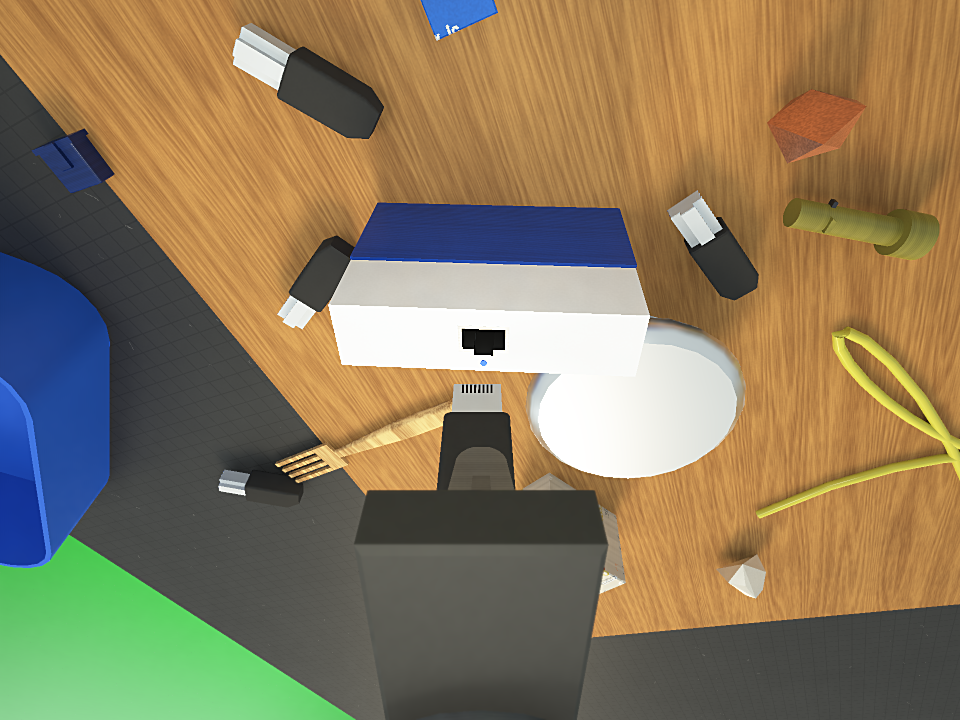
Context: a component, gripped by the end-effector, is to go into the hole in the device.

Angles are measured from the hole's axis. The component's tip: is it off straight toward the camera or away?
Away, by 9°.
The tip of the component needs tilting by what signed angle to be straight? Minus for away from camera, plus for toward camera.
+9°
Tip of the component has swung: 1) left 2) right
1
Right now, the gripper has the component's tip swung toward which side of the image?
Left
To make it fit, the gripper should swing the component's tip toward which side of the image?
Right
